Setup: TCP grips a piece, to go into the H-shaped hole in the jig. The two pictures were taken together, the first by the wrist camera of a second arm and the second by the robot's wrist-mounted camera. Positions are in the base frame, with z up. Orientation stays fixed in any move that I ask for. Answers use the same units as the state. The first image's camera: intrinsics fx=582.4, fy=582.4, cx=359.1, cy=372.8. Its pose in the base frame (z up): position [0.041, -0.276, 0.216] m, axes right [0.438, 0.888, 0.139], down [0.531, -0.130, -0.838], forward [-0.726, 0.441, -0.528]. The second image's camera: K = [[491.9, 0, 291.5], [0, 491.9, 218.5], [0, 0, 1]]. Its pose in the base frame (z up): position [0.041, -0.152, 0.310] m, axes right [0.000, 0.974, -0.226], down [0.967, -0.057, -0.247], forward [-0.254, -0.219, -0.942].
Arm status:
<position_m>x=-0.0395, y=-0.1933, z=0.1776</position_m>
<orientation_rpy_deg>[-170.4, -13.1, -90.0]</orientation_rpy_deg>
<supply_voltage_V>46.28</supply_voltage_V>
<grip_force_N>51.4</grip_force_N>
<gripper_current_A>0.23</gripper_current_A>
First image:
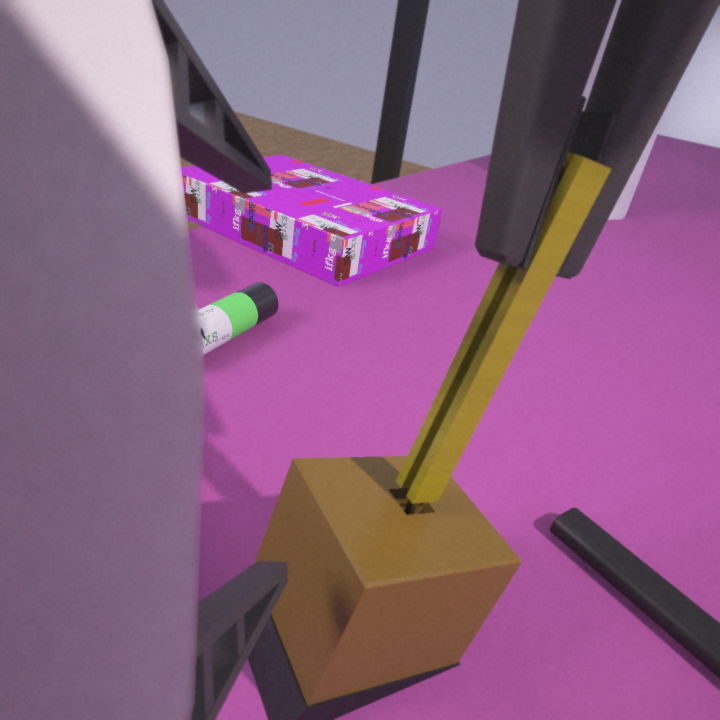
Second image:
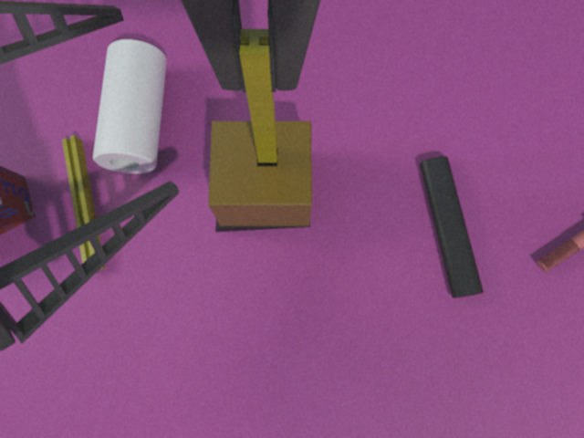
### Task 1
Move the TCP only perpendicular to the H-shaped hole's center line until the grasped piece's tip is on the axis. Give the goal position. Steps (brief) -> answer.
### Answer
Now at x=-0.0395, y=-0.1933, z=0.1776
Move by x=0.0003, y=-0.0004, z=0.0001
x: -0.0395 + 0.0003 = -0.0392
y: -0.1933 - 0.0004 = -0.1937
z: 0.1776 + 0.0001 = 0.1777
=> x=-0.0392, y=-0.1937, z=0.1777
